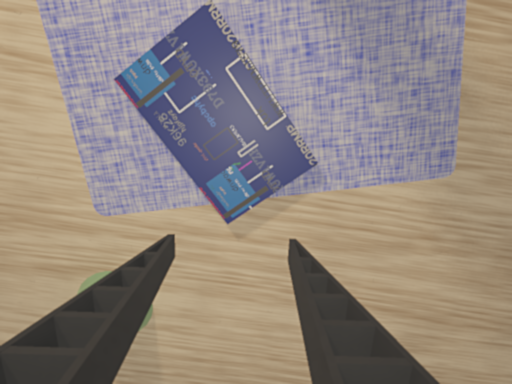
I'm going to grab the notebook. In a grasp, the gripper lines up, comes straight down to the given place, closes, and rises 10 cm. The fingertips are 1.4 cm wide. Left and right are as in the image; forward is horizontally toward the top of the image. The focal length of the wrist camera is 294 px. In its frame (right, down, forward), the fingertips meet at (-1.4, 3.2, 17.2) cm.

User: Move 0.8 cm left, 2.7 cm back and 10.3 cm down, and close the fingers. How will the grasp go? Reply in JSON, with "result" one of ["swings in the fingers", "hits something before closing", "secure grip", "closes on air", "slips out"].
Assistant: {"result": "slips out"}
